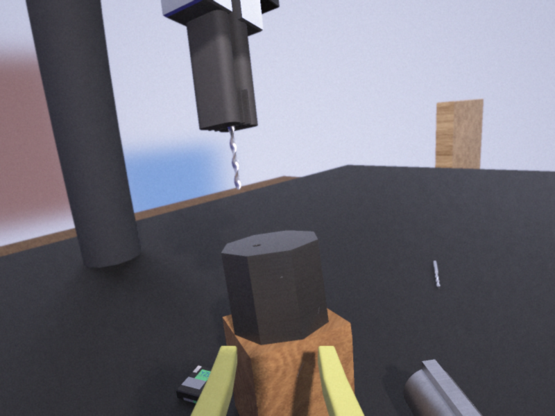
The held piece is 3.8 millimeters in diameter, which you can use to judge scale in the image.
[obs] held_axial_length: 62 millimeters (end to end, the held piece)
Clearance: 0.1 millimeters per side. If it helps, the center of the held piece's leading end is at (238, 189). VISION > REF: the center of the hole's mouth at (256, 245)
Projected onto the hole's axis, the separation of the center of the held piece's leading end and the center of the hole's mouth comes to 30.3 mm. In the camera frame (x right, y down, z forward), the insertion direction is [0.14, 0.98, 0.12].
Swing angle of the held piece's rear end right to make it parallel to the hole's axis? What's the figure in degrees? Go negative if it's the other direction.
-2
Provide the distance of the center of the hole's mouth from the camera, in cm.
18.6 cm
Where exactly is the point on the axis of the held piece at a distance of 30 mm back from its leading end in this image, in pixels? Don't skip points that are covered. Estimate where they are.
(231, 131)
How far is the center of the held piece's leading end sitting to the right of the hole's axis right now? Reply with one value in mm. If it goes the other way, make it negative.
-4.8
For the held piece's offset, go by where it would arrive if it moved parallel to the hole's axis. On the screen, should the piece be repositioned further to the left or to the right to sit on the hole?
It should be repositioned further to the right.
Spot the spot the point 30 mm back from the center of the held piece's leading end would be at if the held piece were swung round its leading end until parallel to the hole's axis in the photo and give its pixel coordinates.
(229, 131)
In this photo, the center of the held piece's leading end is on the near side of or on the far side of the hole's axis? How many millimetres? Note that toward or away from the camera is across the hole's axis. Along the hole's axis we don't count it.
Hard to tell from this view: somewhere between 5.0 mm to the near side and 6.0 mm to the far side. I'd look again from closer, or from another side.
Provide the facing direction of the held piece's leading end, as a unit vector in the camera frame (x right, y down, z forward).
[0.11, 0.99, 0.07]
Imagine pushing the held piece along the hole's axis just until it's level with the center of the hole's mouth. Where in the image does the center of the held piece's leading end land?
(247, 245)
